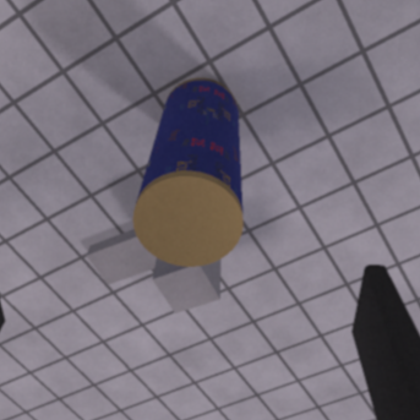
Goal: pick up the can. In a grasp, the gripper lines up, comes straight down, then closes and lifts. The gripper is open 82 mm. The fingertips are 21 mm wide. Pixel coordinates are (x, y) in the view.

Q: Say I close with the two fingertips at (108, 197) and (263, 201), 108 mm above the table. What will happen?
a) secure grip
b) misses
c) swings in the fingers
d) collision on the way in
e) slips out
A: a
